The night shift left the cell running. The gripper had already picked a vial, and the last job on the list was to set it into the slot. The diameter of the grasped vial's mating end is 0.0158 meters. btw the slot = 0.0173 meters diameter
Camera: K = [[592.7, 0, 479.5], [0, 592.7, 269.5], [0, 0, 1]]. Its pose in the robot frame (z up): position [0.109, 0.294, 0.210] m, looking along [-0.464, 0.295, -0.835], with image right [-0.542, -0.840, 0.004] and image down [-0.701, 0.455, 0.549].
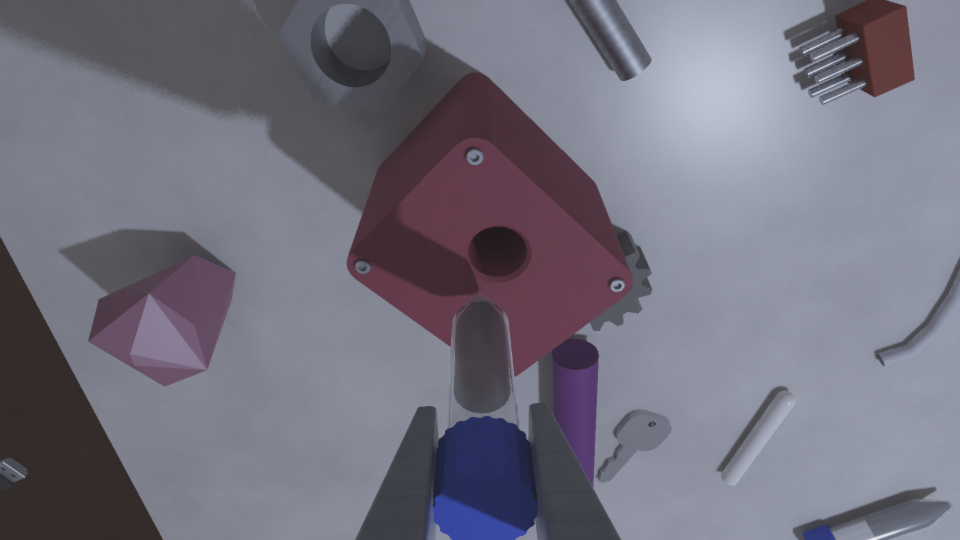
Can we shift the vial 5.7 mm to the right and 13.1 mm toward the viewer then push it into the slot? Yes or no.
No. Swing the vial's rear end 5° away from the viewer, pivoting on its tip. Then make that move, and push it straight in.

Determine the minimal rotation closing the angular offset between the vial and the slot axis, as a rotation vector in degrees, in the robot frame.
[-3, -4, 0]

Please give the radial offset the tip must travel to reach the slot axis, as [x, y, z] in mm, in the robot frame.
[8.3, -11.6, 0.0]

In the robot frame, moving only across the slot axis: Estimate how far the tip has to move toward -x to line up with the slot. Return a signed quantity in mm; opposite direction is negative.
-8.3

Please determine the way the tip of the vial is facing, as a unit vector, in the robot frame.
[-0.07, 0.06, -1.00]

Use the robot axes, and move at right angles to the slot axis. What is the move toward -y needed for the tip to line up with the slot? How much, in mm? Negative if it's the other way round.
+11.6
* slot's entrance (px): [497, 254]
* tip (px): [479, 299]
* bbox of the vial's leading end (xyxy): [473, 293, 486, 304]
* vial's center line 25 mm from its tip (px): [481, 348]
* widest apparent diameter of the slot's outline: 59 px
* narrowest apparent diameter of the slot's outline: 50 px
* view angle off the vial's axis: 31°
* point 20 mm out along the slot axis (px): [499, 294]

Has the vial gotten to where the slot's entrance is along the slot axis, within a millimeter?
no
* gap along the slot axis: 3.8 mm
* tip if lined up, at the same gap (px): [497, 261]
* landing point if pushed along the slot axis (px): [479, 291]
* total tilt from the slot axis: 5°
